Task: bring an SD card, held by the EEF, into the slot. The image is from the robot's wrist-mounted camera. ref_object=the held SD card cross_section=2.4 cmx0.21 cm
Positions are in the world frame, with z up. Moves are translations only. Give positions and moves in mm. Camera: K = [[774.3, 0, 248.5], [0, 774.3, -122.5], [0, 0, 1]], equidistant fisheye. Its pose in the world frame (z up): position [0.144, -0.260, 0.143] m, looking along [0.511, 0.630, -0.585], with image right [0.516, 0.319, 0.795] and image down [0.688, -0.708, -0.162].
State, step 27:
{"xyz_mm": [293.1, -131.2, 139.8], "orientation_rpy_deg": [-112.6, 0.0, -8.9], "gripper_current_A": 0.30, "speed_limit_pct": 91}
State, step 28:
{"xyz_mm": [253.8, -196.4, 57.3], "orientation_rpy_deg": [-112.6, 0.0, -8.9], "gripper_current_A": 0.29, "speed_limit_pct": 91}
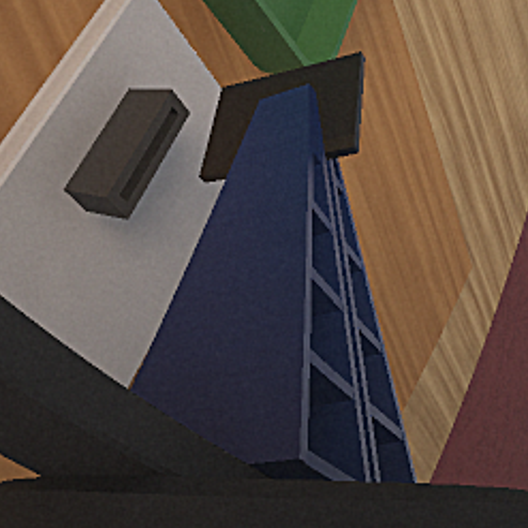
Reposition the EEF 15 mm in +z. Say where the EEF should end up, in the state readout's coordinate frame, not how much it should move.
[253.8, -196.4, 72.3]

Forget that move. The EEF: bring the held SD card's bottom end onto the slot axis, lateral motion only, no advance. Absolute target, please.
[256.8, -200.8, 57.3]

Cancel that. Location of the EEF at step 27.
[293.1, -131.2, 139.8]
